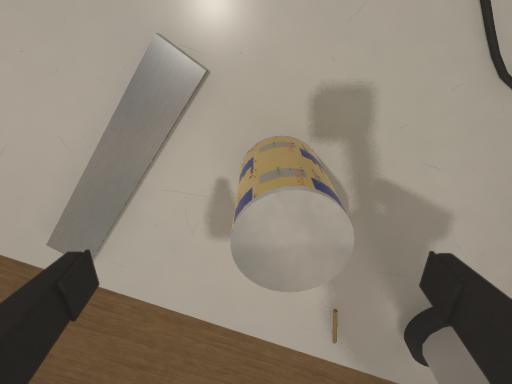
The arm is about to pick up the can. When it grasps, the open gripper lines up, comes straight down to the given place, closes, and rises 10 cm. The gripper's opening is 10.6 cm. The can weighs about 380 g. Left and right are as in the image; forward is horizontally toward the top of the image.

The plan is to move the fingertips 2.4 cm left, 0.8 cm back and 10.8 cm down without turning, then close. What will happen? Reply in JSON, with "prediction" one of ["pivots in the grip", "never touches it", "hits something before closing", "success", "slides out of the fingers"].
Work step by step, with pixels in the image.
Open fingertips: (141, 168) and (303, 169)
Their height above the table: 7.5 cm
Way in: a finger hits the can at (312, 203).
Answer: {"prediction": "hits something before closing"}

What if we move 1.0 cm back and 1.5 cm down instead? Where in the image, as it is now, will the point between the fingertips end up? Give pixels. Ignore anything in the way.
(258, 261)

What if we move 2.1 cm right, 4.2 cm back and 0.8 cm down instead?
(310, 336)
